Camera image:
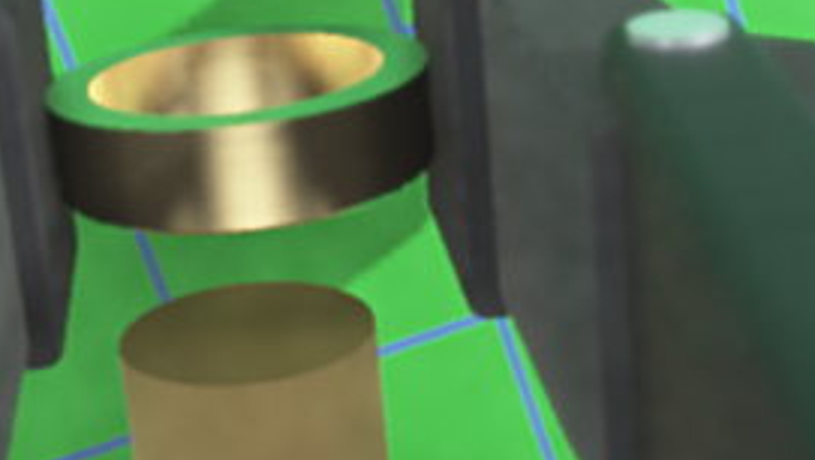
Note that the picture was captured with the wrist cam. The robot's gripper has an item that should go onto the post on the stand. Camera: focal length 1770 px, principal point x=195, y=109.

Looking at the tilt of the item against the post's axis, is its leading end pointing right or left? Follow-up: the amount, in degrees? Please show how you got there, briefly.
Leading end at x=246, y=168
10 mm back along its center line: x=230, y=34
If it were straight, that would be at x=230, y=34
The difference has a component of 0.0 px right
At about 14.2 px/mm, that's 0.0 / 14.2 = 0.0 mm
Its rear end leans asin(0.0 / 10) = 0° that way
So: 0 degrees
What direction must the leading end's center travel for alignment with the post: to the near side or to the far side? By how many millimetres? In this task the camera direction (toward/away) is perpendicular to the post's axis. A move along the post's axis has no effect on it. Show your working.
Leading end at x=246, y=168, post at x=246, y=330
Gap along the axis ≈ 10.8 mm
Pushed straight on, it lands at x=262, y=307
Its miss has a component of 20.5 px to the far side
Scale that way ≈ 5.34 px/mm
Offset = 20.5 / 5.34 = 3.8 mm
So: Near side, 3.8 mm
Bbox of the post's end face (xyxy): [118, 281, 375, 386]
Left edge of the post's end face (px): x=118, y=344
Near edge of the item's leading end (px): x=254, y=232
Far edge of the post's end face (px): x=241, y=282
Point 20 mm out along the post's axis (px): x=214, y=61
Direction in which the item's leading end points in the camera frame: [0.12, 0.96, 0.27]
